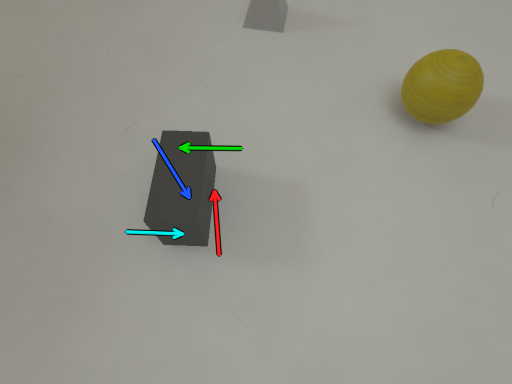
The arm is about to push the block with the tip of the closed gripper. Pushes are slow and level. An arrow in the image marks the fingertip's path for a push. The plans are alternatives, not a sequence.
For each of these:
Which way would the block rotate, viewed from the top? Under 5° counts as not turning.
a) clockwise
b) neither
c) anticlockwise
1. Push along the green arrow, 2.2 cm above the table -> c
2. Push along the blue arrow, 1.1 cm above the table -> a
